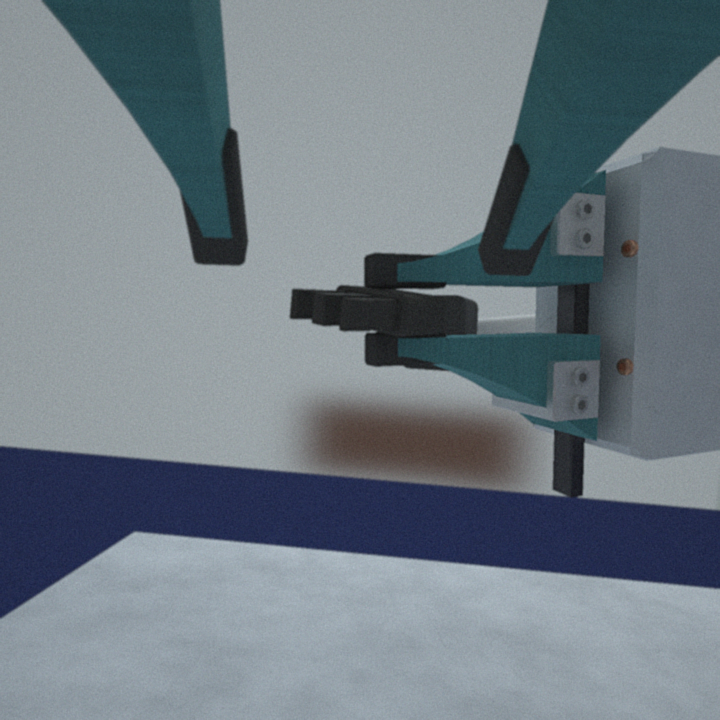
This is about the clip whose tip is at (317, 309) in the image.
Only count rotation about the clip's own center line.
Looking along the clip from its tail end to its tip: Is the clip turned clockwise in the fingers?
No
